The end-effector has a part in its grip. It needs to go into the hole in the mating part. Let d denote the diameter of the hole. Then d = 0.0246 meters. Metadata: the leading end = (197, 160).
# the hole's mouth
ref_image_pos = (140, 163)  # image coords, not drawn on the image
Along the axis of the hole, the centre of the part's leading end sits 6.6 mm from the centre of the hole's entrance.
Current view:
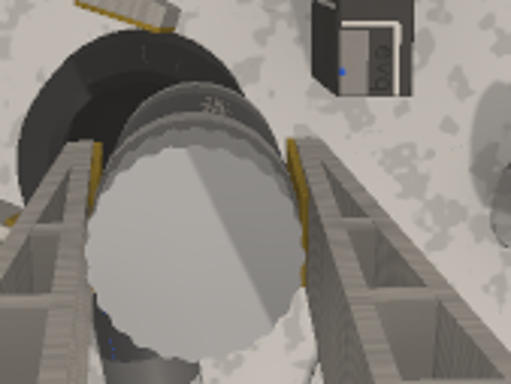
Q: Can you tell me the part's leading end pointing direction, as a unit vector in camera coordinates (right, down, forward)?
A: [0.06, -0.06, 1.00]

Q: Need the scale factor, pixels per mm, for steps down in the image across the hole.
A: 6.5

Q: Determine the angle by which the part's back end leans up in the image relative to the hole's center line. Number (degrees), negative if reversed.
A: 1

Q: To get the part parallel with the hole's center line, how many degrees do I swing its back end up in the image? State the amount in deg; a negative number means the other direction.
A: -1

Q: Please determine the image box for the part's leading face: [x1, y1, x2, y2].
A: [131, 94, 263, 225]

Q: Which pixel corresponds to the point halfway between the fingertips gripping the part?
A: (194, 183)

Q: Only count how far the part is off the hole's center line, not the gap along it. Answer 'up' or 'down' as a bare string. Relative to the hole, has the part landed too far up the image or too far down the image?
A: up

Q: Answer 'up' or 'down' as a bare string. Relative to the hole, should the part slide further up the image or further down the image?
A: down

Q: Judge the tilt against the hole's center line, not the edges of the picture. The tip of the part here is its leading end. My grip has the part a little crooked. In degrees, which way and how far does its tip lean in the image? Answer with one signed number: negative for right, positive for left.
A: -2°

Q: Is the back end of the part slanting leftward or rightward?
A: It slants leftward.

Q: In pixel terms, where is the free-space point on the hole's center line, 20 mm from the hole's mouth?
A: (137, 191)

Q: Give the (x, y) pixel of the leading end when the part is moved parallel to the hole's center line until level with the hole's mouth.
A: (196, 152)
